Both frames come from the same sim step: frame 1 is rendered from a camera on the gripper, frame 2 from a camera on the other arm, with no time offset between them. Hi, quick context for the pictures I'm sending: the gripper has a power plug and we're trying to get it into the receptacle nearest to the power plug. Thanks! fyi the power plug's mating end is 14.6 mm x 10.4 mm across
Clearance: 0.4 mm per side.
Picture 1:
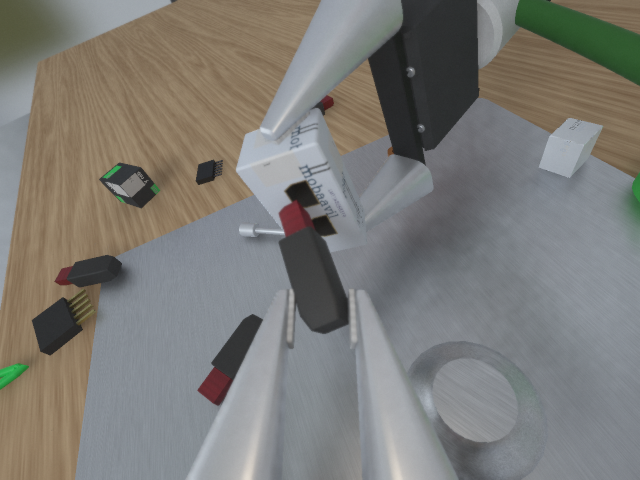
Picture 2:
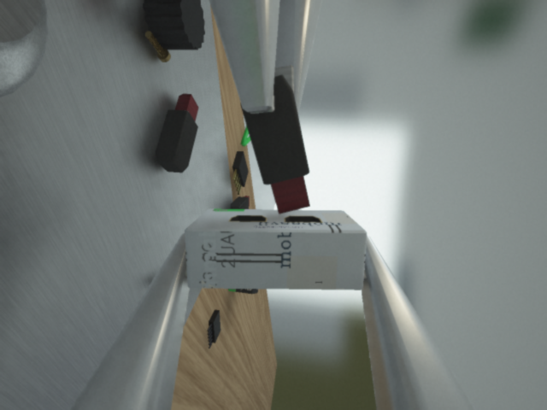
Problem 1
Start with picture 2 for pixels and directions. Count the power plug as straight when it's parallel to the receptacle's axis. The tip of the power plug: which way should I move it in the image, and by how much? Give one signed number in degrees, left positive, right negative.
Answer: 13°

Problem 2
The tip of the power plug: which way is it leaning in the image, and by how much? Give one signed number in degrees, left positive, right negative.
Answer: -13°

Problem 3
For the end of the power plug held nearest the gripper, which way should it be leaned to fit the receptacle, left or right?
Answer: right

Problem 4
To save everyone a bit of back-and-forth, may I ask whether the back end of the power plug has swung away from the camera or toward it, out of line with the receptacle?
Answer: Toward

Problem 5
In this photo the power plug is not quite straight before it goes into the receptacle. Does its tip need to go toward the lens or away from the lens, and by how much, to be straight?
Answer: Toward the lens, 16°

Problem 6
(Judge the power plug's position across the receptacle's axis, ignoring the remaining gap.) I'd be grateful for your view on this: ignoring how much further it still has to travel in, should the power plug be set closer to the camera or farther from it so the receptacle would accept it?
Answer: closer

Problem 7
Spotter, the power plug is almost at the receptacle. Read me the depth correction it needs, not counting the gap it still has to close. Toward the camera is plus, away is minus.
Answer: +5.3 mm

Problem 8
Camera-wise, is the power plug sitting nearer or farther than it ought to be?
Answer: farther

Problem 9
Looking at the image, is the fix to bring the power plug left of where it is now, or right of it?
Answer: The fix is to bring it right.

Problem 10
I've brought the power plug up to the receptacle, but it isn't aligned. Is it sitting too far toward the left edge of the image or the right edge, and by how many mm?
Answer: The left edge, 4.2 mm
